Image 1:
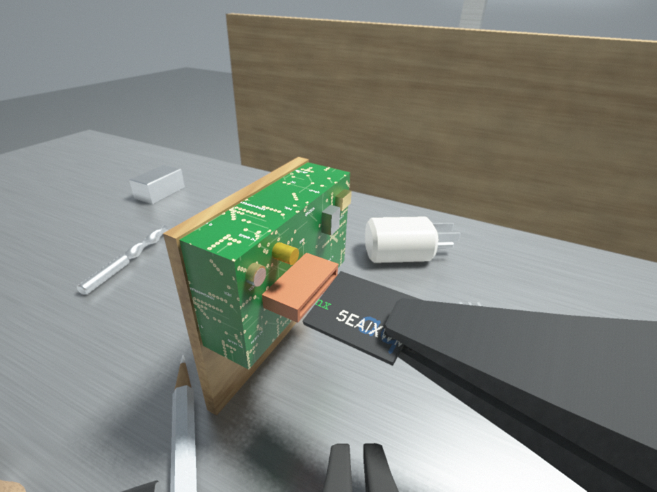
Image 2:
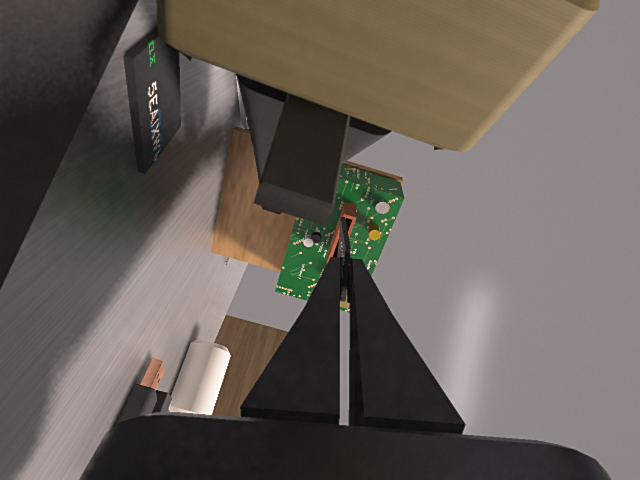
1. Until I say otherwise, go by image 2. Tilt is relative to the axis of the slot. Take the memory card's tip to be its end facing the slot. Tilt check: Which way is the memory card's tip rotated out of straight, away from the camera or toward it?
The tip is rotated 4° away from the camera.
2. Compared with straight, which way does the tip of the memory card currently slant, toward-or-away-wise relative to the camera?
Away from the camera
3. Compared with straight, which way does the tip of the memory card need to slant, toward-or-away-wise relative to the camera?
Toward the camera
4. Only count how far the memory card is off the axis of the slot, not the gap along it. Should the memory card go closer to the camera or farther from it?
Farther
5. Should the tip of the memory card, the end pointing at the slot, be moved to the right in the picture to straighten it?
Yes
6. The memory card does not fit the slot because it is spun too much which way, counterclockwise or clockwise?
counterclockwise
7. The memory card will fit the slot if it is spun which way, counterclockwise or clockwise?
clockwise
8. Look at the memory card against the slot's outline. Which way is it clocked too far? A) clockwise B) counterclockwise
B
